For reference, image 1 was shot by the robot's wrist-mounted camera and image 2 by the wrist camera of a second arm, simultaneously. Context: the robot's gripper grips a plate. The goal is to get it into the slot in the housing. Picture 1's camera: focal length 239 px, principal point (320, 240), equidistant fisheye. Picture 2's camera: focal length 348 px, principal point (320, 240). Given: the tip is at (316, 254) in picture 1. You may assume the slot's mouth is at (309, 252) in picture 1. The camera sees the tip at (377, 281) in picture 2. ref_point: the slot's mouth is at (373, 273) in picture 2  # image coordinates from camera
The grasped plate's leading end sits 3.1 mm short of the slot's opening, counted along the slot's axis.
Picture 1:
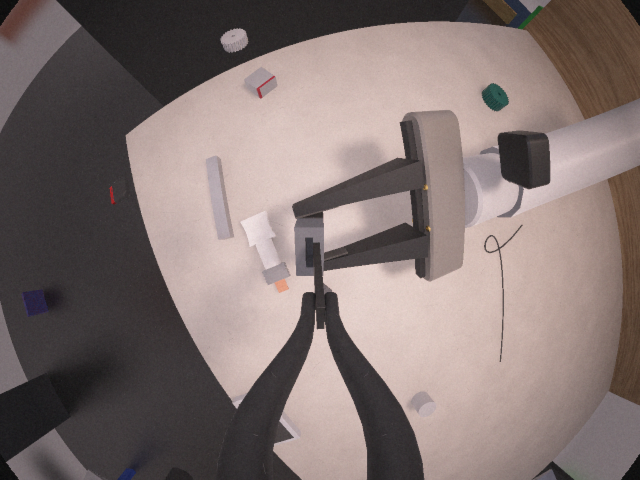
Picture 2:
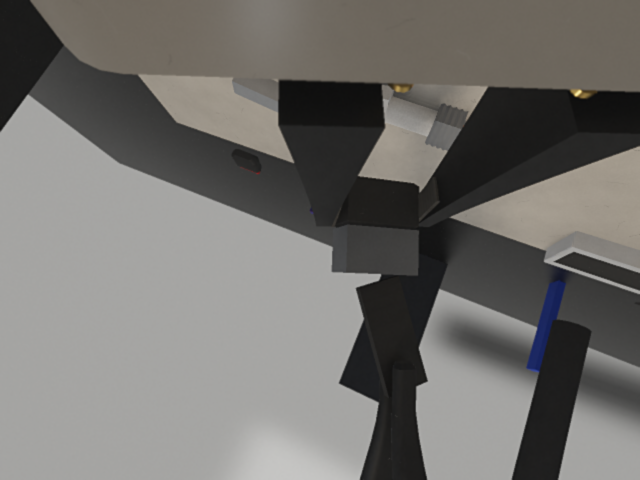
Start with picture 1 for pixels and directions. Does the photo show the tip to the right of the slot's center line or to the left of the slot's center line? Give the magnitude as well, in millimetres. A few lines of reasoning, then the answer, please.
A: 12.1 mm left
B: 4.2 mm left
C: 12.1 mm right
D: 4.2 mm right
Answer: Tip at (316, 254), slot at (309, 252)
Gap along the axis ≈ 3.1 mm
Pushed straight in, it lands at (316, 252)
Its miss has a component of 6.9 px to the right
Scale that way ≈ 1.65 px/mm
Offset = 6.9 / 1.65 = 4.2 mm
Final answer: D

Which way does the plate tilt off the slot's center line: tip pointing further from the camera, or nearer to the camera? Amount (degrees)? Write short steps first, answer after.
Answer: If it were straight, the plate would be seen about 25° from end-on
It's seen about 42° from end-on
Its tail end leans 42 - 25 = 17° further from the camera, so its tip points nearer to the camera
Final answer: nearer, 17 degrees

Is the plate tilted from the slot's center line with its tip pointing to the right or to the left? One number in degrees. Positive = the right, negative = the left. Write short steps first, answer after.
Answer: Tip at (316, 254)
30 mm back along its center line: (319, 293)
If it were straight, that would be at (315, 280)
The difference has a component of 4.7 px to the right
At about 2.03 px/mm, that's 4.7 / 2.03 = 2.3 mm
Its tail end leans asin(2.3 / 30) = 4° that way, so its tip points to the left
Final answer: -4
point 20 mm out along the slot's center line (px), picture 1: (307, 268)
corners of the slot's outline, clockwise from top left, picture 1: (305, 237), (313, 237), (313, 267), (305, 267)
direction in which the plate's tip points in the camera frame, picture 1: [-0.06, -0.62, 0.78]
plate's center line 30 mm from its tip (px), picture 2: (396, 352)
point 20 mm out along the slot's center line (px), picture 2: (372, 321)
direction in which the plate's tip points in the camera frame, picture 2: [-0.26, -0.96, 0.05]
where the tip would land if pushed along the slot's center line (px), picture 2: (377, 274)

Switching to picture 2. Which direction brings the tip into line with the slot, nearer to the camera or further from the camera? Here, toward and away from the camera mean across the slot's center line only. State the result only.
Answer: further

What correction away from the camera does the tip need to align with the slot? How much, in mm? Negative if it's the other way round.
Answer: 3.9
